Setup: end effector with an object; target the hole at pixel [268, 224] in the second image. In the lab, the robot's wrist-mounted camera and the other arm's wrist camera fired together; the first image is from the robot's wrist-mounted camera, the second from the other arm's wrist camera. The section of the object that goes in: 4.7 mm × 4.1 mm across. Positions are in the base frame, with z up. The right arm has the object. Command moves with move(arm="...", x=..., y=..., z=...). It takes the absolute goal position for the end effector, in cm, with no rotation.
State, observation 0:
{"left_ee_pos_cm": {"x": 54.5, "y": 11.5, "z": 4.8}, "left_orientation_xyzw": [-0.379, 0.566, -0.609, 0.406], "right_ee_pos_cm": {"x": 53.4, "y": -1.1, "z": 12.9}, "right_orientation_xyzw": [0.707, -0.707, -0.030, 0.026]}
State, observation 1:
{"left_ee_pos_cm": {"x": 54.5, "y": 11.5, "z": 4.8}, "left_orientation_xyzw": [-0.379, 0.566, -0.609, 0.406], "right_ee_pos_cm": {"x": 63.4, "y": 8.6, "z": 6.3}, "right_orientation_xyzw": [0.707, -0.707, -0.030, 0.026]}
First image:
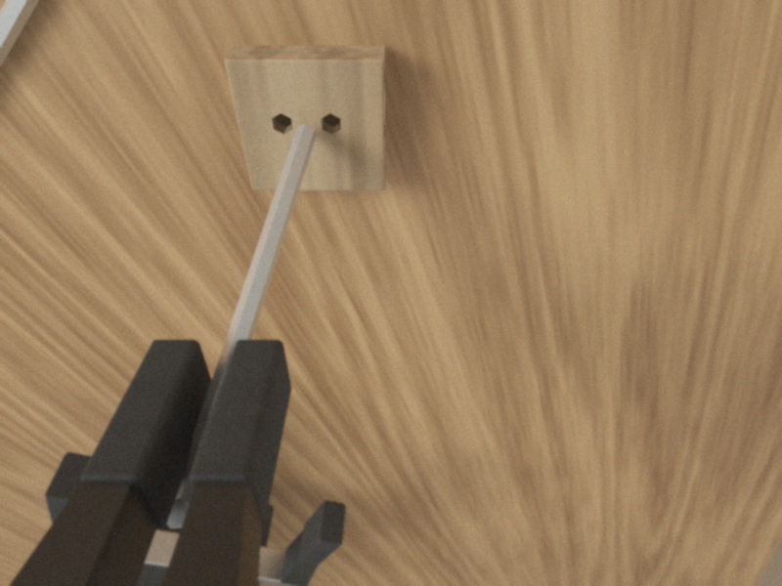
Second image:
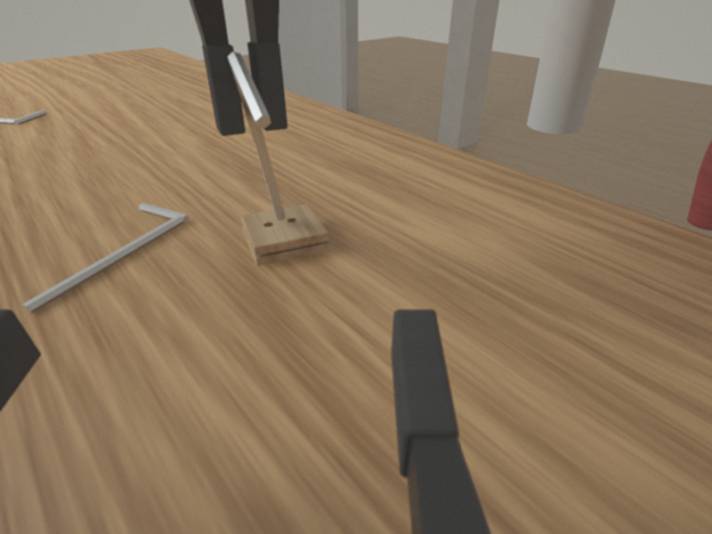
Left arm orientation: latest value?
[-0.379, 0.566, -0.609, 0.406]
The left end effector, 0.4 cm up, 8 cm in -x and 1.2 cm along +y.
move(arm="left", x=46.5, y=12.7, z=5.2)
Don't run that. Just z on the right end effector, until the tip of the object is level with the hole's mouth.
move(arm="right", x=63.4, y=8.6, z=6.0)
